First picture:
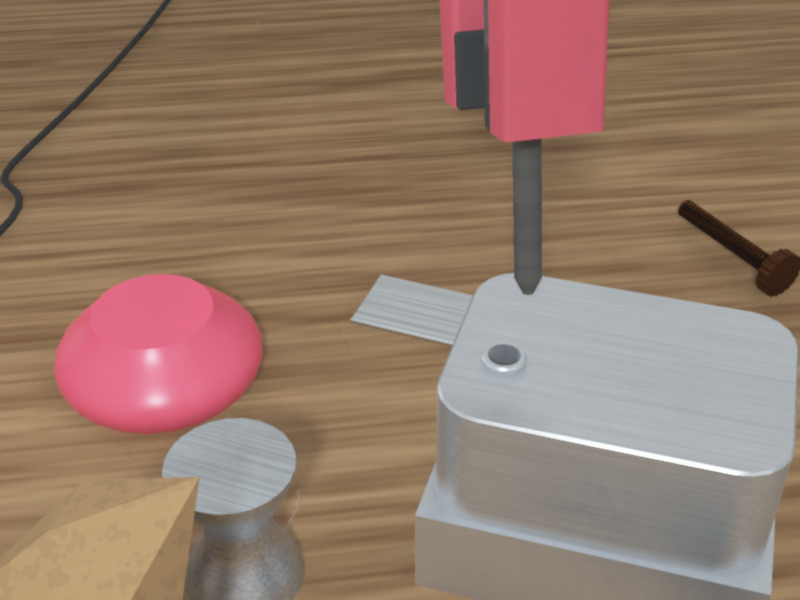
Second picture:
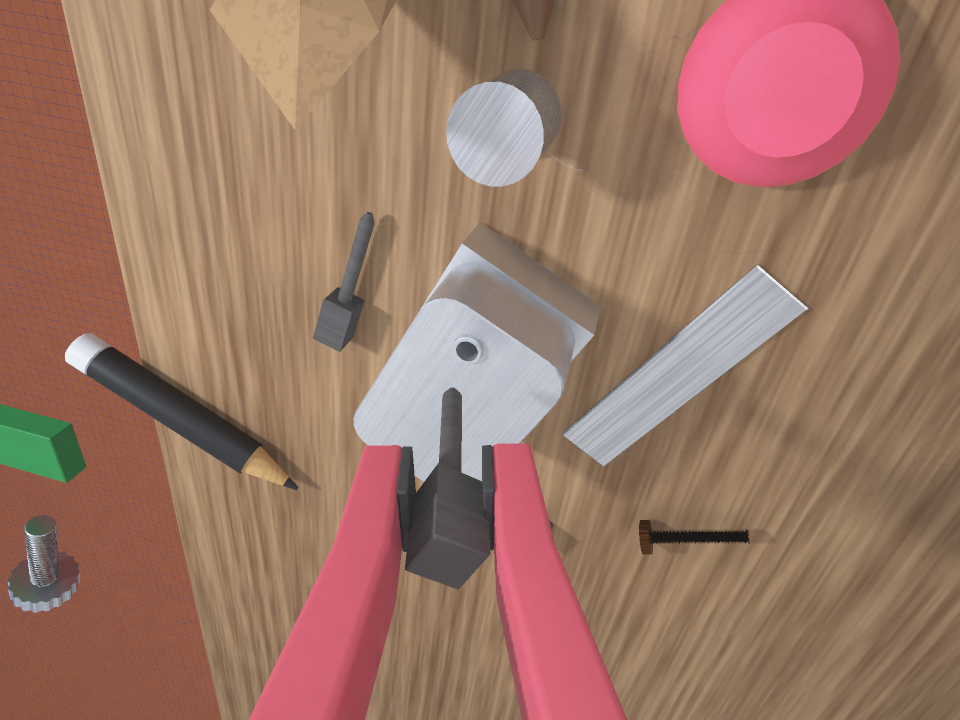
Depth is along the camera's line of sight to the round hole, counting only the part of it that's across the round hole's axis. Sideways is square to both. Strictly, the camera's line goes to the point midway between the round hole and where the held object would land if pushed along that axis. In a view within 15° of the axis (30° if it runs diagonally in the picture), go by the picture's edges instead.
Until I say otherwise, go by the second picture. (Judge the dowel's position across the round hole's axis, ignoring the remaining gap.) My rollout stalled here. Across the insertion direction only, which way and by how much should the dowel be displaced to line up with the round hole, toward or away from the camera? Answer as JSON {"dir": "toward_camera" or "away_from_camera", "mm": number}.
{"dir": "toward_camera", "mm": 3.8}

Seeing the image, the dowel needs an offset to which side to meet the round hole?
The left

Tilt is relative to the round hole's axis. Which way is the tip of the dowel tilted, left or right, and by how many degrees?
Left, 15 degrees

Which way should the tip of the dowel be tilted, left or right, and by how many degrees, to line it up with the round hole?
Right, 15 degrees

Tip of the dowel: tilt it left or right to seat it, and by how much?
Right by 15°
